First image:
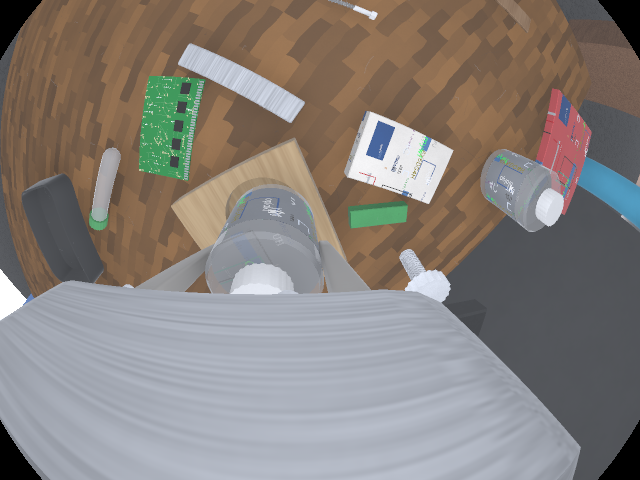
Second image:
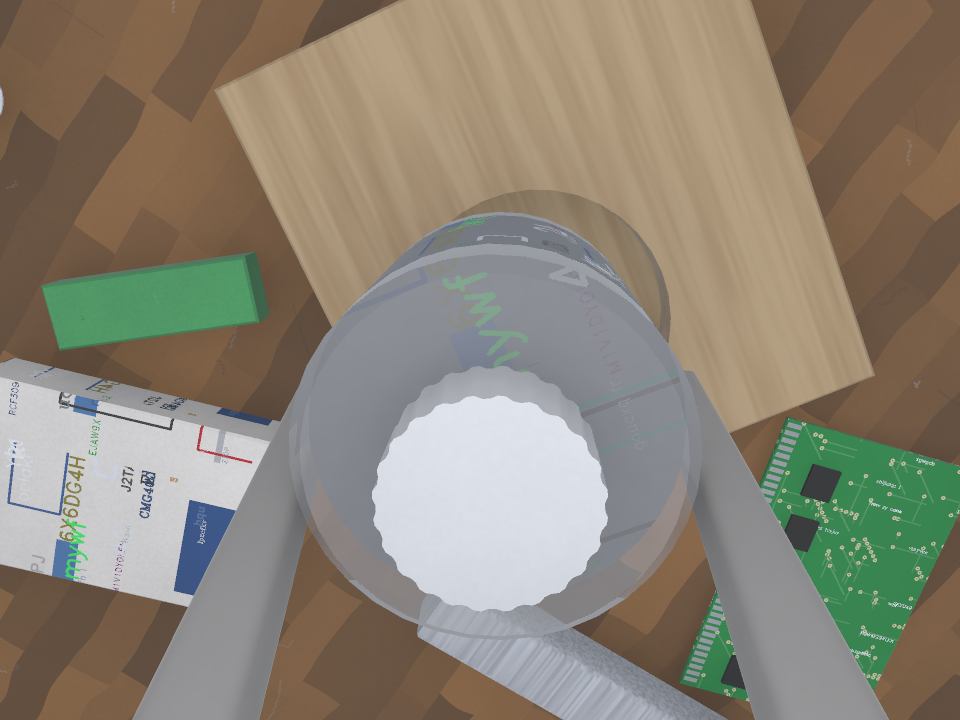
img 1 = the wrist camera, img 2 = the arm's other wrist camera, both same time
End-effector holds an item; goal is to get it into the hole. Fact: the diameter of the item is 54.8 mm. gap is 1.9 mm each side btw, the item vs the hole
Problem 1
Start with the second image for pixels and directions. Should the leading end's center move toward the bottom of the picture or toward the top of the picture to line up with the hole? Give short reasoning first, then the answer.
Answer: Leading end at (502, 346), hole at (536, 326)
Gap along the axis ≈ 11.6 mm
Pushed straight in, it lands at (501, 333)
Its miss has a component of 7.6 px toward the bottom of the picture
Scale that way ≈ 4.47 px/mm
Offset = 7.6 / 4.47 = 1.7 mm
Answer: up
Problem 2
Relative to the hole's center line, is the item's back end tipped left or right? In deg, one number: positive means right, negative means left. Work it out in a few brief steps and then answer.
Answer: Leading end at (502, 346)
50 mm back along its center line: (495, 434)
If it were straight, that would be at (506, 428)
The difference has a component of 10.9 px left
At about 6.94 px/mm, that's 10.9 / 6.94 = 1.6 mm
Its back end leans asin(1.6 / 50) = 2° that way, so its leading end points right
Answer: -2
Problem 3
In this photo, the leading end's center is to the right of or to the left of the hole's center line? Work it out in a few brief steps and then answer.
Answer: Leading end at (502, 346), hole at (536, 326)
Gap along the axis ≈ 11.6 mm
Pushed straight in, it lands at (501, 333)
Its miss has a component of 34.3 px left
Scale that way ≈ 4.57 px/mm
Offset = 34.3 / 4.57 = 7.5 mm
Answer: left
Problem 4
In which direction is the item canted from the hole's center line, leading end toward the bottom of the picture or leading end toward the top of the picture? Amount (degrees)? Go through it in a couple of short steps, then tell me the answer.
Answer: Leading end at (502, 346)
50 mm back along its center line: (495, 434)
If it were straight, that would be at (506, 428)
The difference has a component of 5.7 px toward the bottom of the picture
At about 6.56 px/mm, that's 5.7 / 6.56 = 0.9 mm
Its back end leans asin(0.9 / 50) = 1° that way, so its leading end points toward the top of the picture
Answer: 1° up
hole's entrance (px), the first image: (264, 216)
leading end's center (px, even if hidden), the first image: (272, 222)
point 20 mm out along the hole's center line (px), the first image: (260, 231)
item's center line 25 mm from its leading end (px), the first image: (269, 242)
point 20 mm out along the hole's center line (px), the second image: (541, 348)
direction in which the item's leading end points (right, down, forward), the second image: [0.04, -0.27, 0.96]
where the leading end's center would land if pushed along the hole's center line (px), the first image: (274, 214)
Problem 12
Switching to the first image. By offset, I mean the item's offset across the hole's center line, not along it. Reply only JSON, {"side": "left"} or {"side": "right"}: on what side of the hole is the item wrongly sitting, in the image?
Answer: {"side": "right"}
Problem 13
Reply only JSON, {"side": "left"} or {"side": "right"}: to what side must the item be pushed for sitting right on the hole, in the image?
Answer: {"side": "left"}
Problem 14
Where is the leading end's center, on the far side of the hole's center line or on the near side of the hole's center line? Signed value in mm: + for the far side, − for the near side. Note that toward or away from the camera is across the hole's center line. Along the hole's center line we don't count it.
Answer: -3.9
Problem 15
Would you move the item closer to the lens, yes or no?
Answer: No
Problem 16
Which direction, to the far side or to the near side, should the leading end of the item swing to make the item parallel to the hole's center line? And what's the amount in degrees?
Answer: 1° to the near side
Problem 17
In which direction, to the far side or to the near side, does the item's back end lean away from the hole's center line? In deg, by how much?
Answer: 1° to the near side
